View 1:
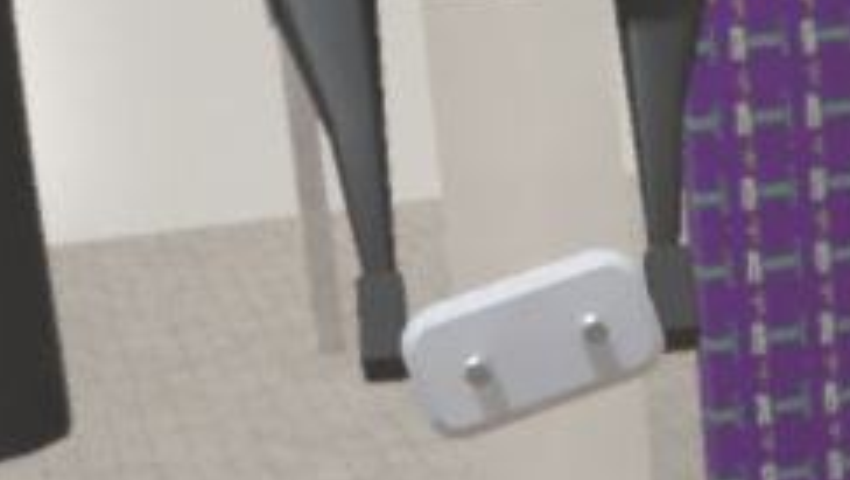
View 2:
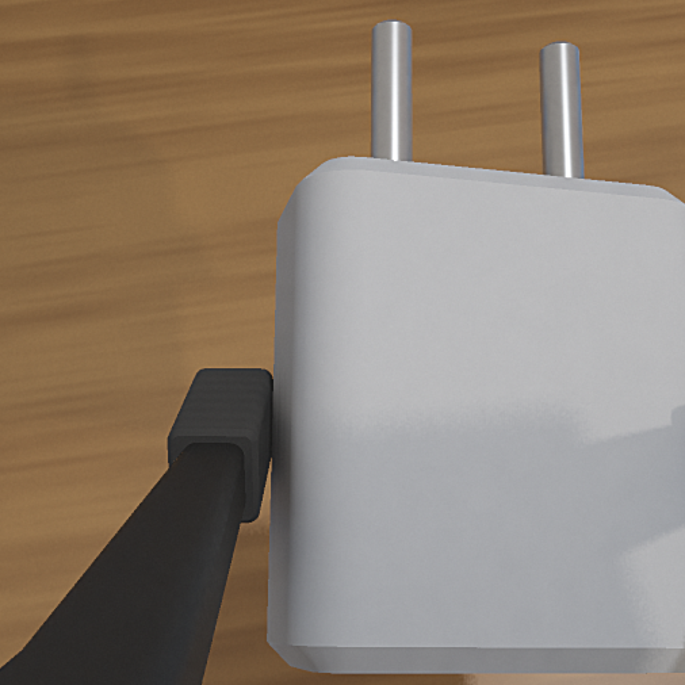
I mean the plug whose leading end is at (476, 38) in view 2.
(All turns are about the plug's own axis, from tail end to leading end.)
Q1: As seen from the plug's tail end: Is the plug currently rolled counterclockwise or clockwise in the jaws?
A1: Clockwise
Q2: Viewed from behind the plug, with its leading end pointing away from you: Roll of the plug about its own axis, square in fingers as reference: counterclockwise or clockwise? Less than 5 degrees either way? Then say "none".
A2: Clockwise
